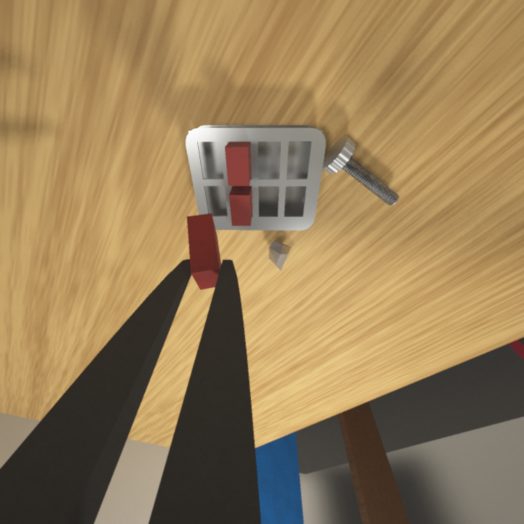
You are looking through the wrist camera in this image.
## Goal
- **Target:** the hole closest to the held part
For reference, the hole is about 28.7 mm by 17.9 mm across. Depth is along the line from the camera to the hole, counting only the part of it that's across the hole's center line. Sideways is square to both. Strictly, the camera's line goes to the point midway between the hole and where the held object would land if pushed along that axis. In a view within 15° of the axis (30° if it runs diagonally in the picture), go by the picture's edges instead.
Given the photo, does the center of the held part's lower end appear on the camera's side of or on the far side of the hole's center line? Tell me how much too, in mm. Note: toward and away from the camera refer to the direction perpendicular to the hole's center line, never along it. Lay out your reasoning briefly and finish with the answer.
Leading end at x=203, y=226, hole at x=216, y=201
Gap along the axis ≈ 50.6 mm
Pushed straight in, it lands at x=215, y=200
Its miss has a component of 0.7 px towards the camera
Scale that way ≈ 1.02 px/mm
Offset = 0.7 / 1.02 = 0.7 mm
Final answer: camera's side, 0.7 mm
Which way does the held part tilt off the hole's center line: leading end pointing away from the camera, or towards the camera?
towards
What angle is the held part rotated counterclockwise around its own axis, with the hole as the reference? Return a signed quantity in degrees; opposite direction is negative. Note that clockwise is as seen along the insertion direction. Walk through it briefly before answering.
Across its leading end, its midline runs from x=191, y=228 to x=214, y=225
Matched to the hole, that would run from x=191, y=228 to x=214, y=225
So it's rolled about 0°
Final answer: 0
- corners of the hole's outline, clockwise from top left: x=203, y=186, x=224, y=186, x=227, y=216, x=208, y=216
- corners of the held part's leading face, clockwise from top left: x=186, y=216, x=211, y=213, x=217, y=236, x=195, y=239
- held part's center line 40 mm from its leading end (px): x=208, y=276
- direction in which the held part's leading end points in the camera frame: [-0.21, -0.87, 0.45]
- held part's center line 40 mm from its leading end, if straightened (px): x=187, y=259
